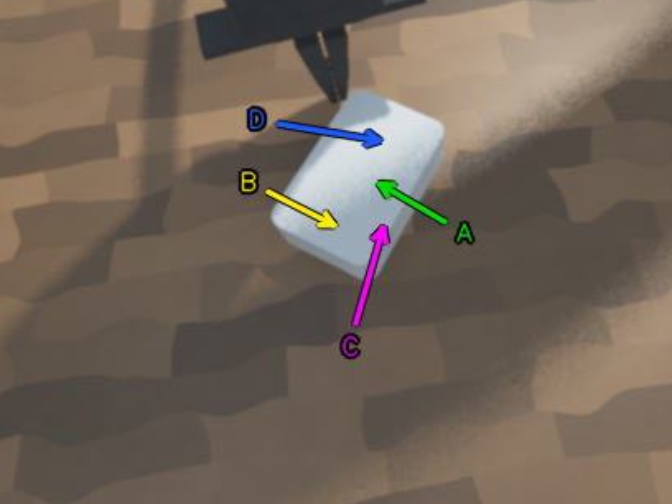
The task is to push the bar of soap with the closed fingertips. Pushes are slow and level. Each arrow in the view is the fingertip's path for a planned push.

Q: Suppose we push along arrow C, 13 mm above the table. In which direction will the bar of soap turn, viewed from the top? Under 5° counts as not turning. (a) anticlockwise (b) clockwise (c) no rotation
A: a
